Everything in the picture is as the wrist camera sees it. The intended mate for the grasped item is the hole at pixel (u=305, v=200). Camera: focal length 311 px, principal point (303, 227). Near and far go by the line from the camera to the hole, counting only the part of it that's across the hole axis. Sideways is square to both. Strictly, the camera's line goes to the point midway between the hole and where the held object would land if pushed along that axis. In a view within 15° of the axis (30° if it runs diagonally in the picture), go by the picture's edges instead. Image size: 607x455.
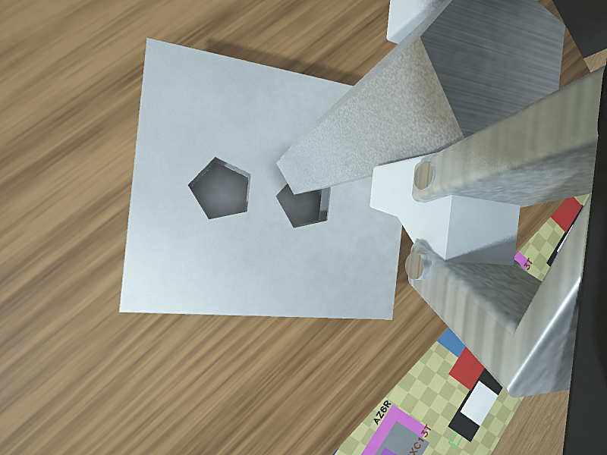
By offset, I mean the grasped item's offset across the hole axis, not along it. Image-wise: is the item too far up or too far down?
Too far up
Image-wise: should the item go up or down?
Down
